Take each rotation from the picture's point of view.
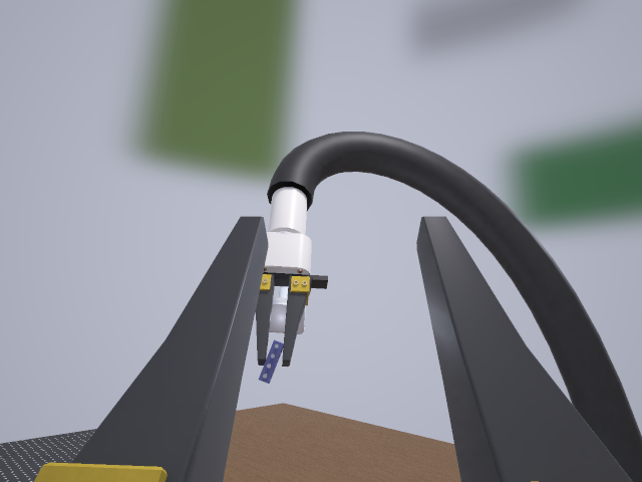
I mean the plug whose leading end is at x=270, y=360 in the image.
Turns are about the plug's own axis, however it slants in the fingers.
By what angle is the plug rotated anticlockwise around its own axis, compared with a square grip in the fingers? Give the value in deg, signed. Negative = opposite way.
-17.7
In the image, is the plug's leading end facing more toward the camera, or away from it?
Toward
